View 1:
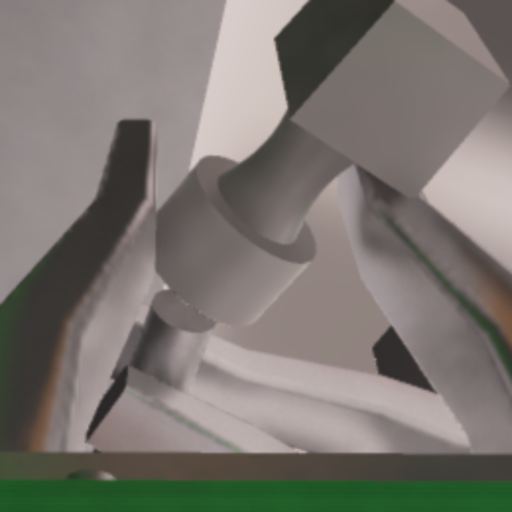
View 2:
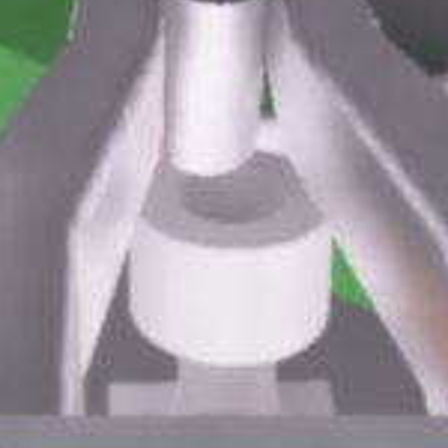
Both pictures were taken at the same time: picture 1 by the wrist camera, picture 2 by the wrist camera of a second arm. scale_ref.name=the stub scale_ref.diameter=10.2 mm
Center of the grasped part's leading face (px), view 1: (201, 271)
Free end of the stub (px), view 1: (184, 310)
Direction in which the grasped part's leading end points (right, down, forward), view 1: [-0.58, 0.71, 0.40]
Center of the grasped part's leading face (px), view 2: (230, 195)
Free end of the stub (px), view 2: (204, 134)
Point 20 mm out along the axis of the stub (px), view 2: (195, 264)
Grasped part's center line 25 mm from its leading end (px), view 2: (226, 395)
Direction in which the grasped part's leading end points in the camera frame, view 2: [-0.01, -0.92, -0.39]
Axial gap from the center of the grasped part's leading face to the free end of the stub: 9.5 mm
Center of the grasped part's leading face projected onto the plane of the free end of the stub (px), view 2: (236, 130)
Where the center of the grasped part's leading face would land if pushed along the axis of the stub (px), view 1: (181, 322)
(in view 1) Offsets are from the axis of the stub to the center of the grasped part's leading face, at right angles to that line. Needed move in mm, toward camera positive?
-3.2 mm
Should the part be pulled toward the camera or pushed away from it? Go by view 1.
pushed
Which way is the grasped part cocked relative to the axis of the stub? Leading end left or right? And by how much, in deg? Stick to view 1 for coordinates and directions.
Left, 17.7 deg
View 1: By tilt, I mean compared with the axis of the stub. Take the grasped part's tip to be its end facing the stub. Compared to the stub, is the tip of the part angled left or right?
Left.
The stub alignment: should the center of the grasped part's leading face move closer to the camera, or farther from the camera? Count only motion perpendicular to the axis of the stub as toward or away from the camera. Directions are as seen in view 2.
Closer
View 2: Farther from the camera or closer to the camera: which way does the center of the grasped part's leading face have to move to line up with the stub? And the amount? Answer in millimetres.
Closer, 0.9 mm
